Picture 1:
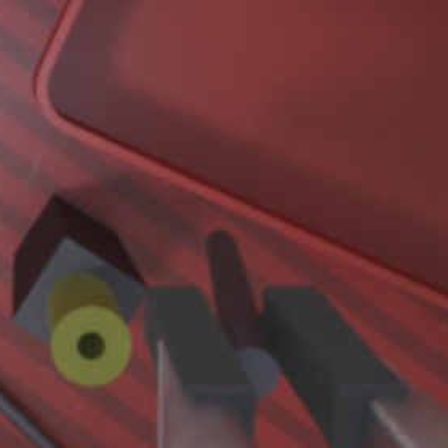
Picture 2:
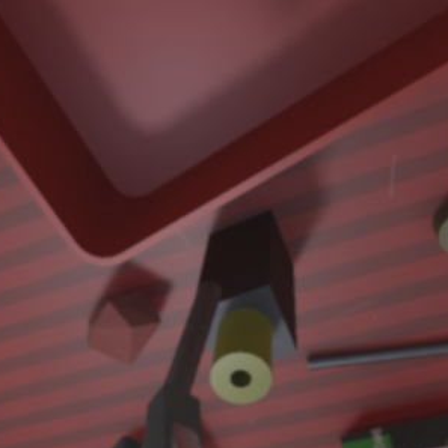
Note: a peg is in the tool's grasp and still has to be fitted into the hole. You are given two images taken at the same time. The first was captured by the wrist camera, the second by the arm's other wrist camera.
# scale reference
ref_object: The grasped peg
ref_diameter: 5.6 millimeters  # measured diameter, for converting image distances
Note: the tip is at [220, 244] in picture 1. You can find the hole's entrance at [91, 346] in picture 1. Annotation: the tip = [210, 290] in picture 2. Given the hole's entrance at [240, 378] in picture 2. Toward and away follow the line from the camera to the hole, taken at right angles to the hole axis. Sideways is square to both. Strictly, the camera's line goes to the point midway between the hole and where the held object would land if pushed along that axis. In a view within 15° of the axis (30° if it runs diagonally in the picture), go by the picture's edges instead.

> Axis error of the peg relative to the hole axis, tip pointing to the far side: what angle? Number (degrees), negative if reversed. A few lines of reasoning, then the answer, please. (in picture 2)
If it were straight, the peg would be seen about 26° from end-on
It's seen about 38° from end-on
Its rear end leans 38 - 26 = 12° to the far side, so its tip points to the near side
So: -12
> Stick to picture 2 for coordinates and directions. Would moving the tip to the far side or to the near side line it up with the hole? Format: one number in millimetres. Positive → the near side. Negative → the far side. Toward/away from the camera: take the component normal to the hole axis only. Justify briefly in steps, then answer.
Picture 2: tip at [210, 290], hole at [240, 378]
Picture 1: tip at [220, 244], hole at [91, 346]
Let g be the gap along the axis, d the offset away from picture 2's camera, and s the offset to the right in picture 2
s ≈ -10.3 mm
In picture 2 it looks -19.9 mm out along the axis: 0.55 g + 0.84 d + 0.04 s = -19.9
In picture 1 it looks 28.4 mm across the axis (right is positive): -0.97 d + 0.25 s = 28.4
Solving: g = 13.3 mm, d = -31.9 mm
So: -31.9
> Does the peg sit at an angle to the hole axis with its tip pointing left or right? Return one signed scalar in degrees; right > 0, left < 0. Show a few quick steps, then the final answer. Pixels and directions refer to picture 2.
Tip at [210, 290]
30 mm back along its center line: [180, 377]
If it were straight, that would be at [197, 358]
The difference has a component of 15.2 px left
At about 5.01 px/mm, that's 15.2 / 5.01 = 3.0 mm
Its rear end leans asin(3.0 / 30) = 6° that way, so its tip points right
So: 6
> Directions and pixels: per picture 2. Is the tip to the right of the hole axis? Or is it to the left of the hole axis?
Left
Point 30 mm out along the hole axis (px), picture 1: [109, 414]
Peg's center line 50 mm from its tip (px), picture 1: [244, 342]
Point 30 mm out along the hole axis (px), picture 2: [234, 447]
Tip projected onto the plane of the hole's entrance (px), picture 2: [214, 266]
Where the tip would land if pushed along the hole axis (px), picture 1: [202, 228]
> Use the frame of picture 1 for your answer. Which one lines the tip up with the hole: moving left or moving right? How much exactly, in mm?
Left, 32.3 mm
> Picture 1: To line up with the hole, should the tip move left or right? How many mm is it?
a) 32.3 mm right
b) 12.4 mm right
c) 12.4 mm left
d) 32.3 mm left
d
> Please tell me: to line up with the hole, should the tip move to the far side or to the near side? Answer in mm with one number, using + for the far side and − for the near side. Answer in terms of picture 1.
9.8
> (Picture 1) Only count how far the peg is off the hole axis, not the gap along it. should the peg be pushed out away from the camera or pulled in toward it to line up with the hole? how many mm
pushed out away from the camera, 9.8 mm
